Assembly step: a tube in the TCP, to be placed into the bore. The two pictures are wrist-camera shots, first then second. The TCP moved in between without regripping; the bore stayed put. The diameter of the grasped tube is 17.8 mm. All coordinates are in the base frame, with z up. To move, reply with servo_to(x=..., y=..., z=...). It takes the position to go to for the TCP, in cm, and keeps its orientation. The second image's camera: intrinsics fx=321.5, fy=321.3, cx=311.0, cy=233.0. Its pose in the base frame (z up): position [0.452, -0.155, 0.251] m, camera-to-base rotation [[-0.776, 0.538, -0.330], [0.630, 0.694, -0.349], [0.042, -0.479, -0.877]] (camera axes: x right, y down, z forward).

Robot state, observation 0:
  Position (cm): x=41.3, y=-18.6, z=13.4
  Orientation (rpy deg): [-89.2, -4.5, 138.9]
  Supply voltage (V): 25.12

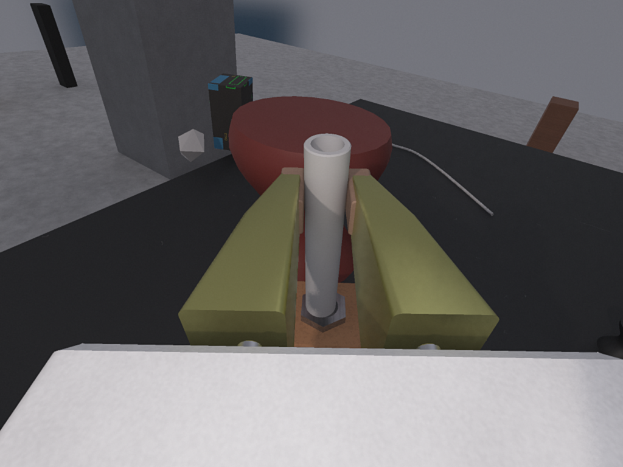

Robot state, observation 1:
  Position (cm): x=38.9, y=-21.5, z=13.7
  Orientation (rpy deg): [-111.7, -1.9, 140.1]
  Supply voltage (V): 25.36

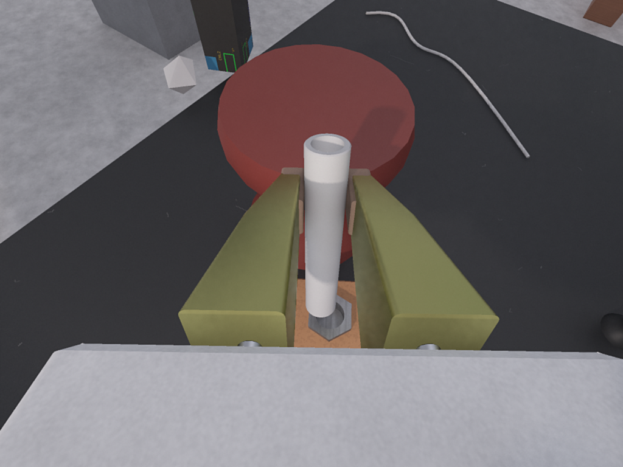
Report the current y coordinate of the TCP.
-21.5
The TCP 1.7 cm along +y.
servo_to(x=38.9, y=-19.8, z=13.7)
